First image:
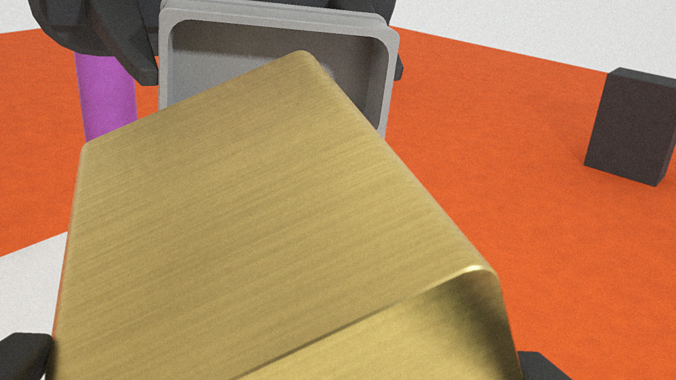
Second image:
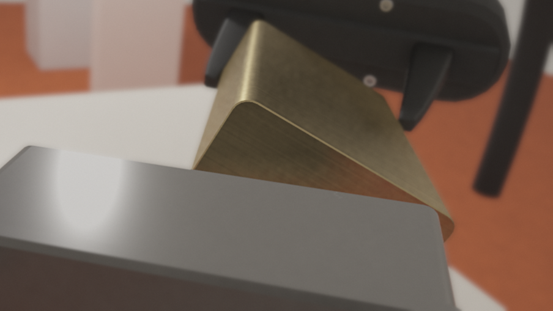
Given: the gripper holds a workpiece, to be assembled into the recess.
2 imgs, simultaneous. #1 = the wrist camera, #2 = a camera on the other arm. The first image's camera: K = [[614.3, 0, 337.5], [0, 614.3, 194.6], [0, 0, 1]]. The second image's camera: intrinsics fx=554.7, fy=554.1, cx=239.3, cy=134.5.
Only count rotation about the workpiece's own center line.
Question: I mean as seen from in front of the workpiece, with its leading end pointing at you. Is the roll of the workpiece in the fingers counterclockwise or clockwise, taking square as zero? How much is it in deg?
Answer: Clockwise, 24 degrees
